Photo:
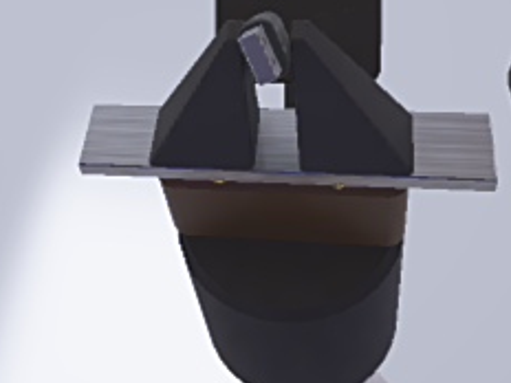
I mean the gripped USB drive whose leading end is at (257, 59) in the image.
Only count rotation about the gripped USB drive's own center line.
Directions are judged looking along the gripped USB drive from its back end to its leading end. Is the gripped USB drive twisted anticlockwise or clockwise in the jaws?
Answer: clockwise

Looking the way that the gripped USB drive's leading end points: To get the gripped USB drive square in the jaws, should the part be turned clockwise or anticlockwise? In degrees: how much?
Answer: 24° anticlockwise
